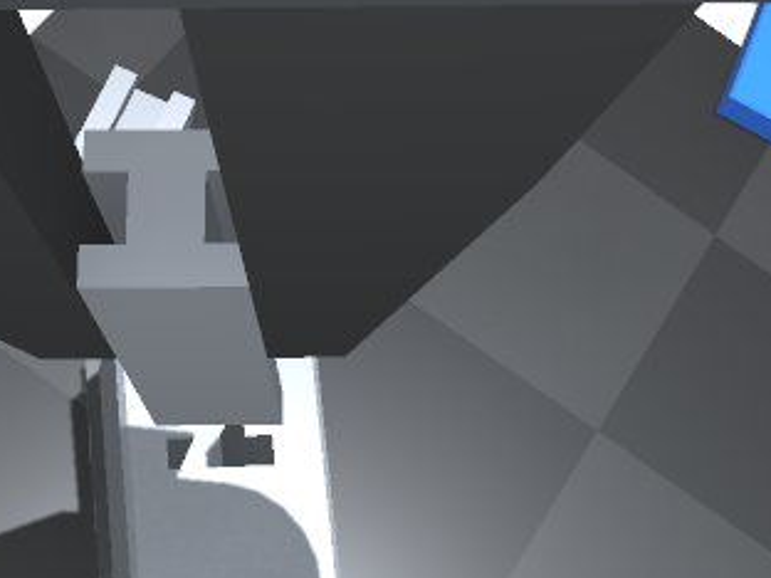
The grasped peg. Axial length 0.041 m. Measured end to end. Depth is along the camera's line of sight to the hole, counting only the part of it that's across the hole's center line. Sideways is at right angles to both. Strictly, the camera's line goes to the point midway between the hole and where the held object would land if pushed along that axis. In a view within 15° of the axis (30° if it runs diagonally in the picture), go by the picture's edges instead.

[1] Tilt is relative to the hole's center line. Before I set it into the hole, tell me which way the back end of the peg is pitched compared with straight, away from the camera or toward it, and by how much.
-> Toward the camera by 7°

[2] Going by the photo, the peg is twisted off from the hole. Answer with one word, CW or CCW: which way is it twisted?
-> CW

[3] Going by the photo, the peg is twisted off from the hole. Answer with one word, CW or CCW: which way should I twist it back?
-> CCW

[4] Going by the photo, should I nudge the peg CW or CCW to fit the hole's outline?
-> Nudge it 6° CCW.

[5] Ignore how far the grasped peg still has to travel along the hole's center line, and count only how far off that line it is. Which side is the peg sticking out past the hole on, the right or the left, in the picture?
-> left

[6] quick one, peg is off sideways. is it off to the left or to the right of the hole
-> to the left

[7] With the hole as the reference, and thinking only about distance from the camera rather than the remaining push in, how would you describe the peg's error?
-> Closer to the camera than the target

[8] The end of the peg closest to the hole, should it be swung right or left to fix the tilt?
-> It should be swung left.

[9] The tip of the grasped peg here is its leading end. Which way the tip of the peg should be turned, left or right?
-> It should be turned to the left.

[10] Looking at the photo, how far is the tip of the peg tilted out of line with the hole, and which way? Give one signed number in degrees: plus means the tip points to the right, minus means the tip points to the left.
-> 13°
